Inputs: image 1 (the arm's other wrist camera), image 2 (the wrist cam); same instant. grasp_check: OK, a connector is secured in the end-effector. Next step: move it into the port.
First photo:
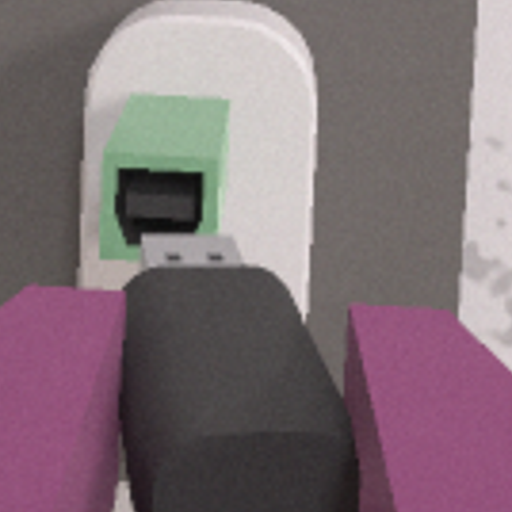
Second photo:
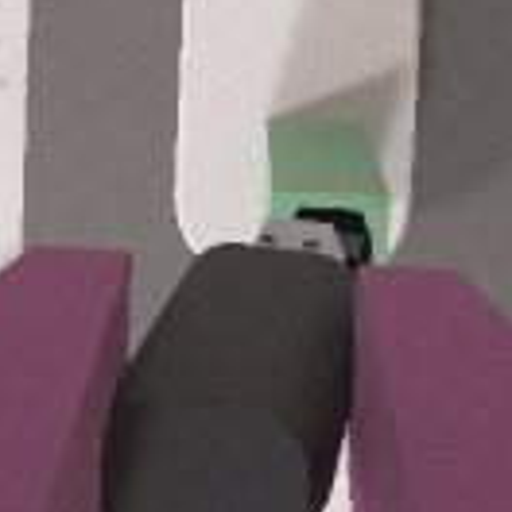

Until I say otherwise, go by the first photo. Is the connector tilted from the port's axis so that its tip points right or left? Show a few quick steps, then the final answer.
Tip at (184, 274)
30 mm back along its center line: (237, 447)
If it were straight, that would be at (150, 441)
The difference has a component of 86.7 px right
At about 15.31 px/mm, that's 86.7 / 15.31 = 5.7 mm
Its tail end leans asin(5.7 / 30) = 11° that way, so its tip points left
Final answer: Left

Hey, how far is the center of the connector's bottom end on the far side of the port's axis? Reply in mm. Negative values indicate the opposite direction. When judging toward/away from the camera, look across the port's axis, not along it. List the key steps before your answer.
The first photo: tip at (184, 274), port at (158, 209)
The second photo: tip at (298, 260), port at (327, 247)
Let g be the gap along the axis, d the offset away from the first photo's camera, and s the offset to the right in the first photo
s ≈ 3.7 mm
In the first photo it looks 4.7 mm out along the axis: 0.32 g + 0.95 d - 0.04 s = 4.7
In the second photo it looks 0.7 mm out along the axis: 0.37 g - 0.85 d - 0.37 s = 0.7
Solving: g = 9.8 mm, d = 1.8 mm
Final answer: 1.8

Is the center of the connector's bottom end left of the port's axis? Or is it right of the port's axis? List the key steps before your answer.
Tip at (184, 274), port at (158, 209)
Gap along the axis ≈ 9.8 mm
Pushed straight in, it lands at (192, 236)
Its miss has a component of 39.3 px right
Scale that way ≈ 10.61 px/mm
Offset = 39.3 / 10.61 = 3.7 mm
Final answer: Right
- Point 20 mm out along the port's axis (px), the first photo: (135, 288)
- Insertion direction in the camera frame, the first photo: [0.06, -0.09, 0.99]
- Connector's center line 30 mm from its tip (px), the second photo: (228, 425)
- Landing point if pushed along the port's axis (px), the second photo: (293, 220)
